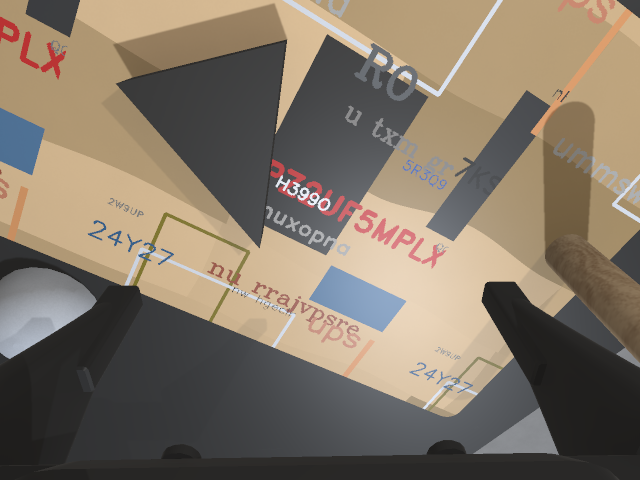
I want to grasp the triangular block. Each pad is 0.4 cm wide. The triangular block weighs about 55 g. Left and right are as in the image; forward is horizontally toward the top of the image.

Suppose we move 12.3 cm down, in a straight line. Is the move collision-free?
No

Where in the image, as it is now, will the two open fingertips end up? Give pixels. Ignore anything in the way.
(223, 158) and (400, 157)
